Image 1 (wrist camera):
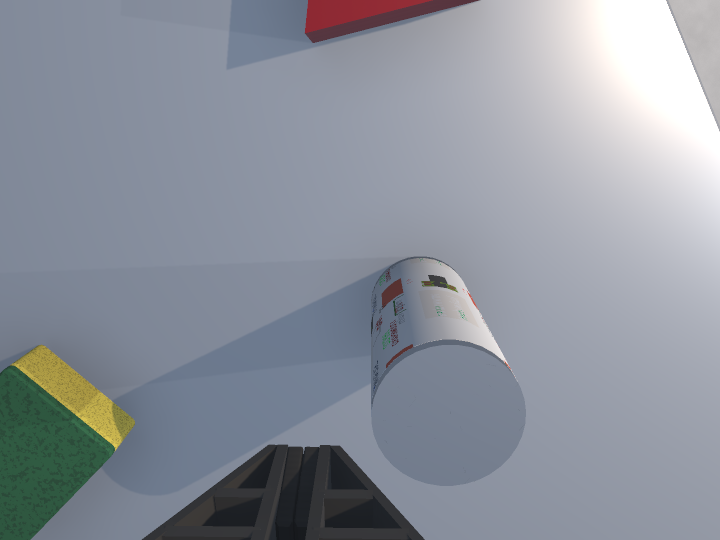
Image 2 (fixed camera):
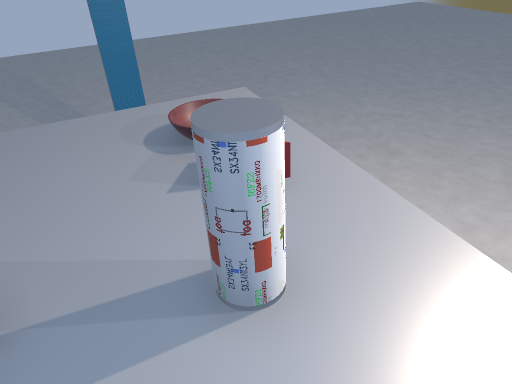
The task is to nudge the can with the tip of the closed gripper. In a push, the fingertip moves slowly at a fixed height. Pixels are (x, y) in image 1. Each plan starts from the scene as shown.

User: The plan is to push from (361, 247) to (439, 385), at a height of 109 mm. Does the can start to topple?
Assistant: Yes.

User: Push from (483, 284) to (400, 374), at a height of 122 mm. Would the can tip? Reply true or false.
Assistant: true
